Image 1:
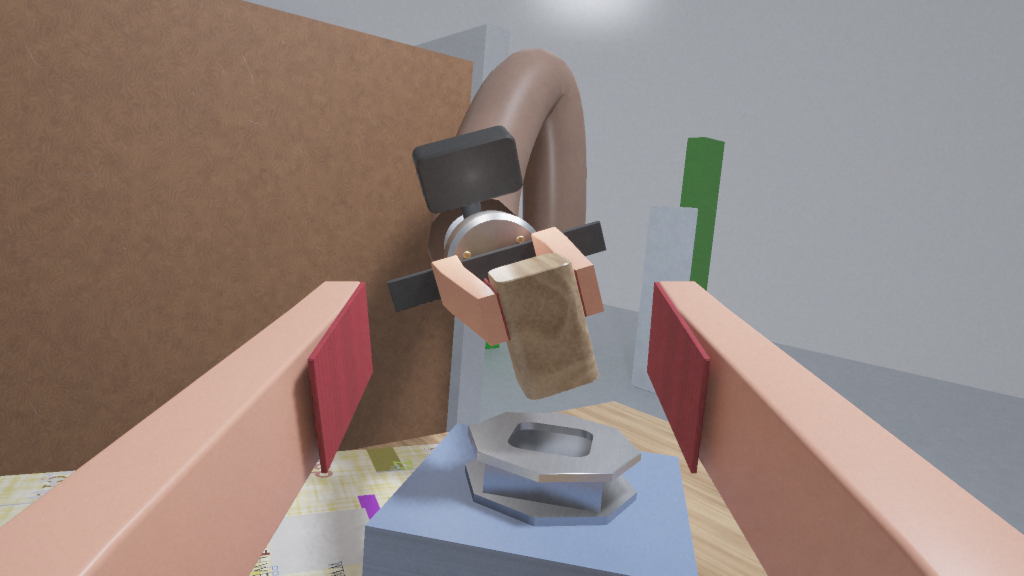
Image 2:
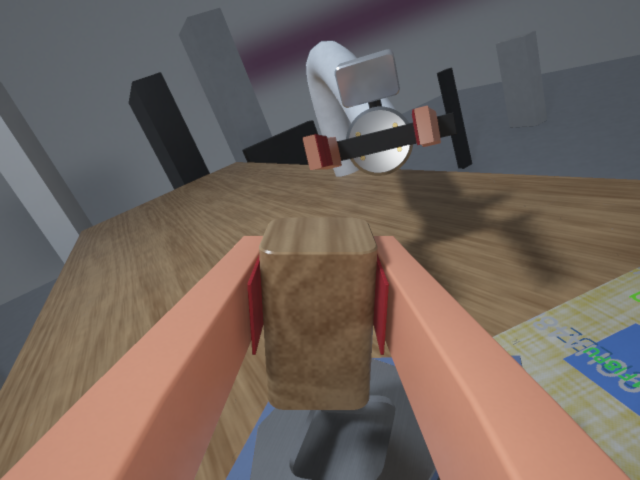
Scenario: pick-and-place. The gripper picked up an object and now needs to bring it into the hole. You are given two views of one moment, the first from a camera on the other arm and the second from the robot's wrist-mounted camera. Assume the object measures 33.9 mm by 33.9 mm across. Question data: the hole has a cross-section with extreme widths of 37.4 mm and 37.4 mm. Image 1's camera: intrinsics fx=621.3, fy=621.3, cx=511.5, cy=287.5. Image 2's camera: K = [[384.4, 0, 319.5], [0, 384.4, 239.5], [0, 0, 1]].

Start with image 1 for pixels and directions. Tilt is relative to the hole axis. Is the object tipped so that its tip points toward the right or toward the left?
Its tip points toward the right.
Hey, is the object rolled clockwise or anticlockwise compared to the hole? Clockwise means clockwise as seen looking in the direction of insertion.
anticlockwise
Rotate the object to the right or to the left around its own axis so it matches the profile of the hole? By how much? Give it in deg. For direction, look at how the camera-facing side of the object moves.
22° left
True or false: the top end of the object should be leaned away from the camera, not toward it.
True
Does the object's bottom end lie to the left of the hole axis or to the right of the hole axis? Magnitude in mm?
0 mm
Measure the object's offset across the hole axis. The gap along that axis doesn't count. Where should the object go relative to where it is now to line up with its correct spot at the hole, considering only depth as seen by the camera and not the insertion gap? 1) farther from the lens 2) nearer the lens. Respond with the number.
1
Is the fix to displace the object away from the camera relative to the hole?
Yes
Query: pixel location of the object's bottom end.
[556, 378]
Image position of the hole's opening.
[551, 438]
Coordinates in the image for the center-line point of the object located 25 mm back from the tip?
[543, 328]
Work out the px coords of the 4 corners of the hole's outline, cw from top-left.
[519, 420], [594, 431], [588, 459], [504, 446]
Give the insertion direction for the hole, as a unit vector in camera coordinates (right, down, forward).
[-0.08, 0.99, 0.12]
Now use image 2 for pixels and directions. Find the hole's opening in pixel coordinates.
[343, 434]
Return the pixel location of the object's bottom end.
[318, 375]
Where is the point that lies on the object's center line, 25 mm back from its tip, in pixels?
[318, 314]
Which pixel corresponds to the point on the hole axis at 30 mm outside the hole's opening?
[316, 376]
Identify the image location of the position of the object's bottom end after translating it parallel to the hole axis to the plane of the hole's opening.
[344, 430]
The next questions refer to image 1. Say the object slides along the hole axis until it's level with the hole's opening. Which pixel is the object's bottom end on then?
[551, 439]
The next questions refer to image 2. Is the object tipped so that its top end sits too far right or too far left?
right
